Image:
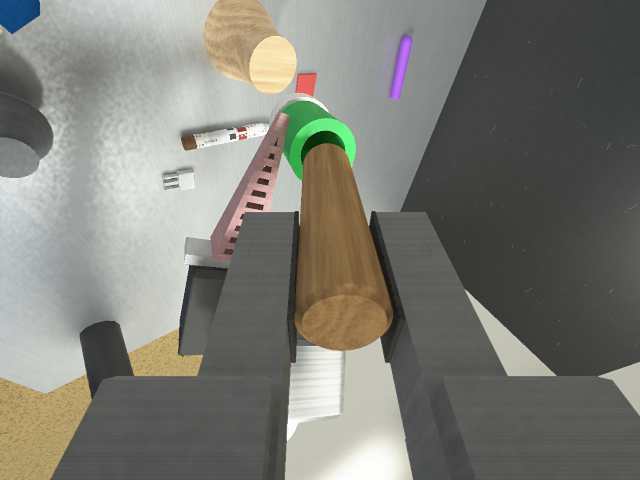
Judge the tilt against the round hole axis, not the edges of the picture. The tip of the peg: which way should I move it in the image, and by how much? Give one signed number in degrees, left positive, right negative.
15°
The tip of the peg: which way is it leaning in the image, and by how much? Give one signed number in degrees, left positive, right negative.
-15°
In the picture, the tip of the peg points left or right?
right
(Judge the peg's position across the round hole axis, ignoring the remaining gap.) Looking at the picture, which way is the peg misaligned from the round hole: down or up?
Down
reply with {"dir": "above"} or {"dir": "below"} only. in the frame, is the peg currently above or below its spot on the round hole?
{"dir": "below"}
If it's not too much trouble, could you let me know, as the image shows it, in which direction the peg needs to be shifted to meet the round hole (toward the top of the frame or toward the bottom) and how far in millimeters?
Toward the top of the frame, 2.3 mm
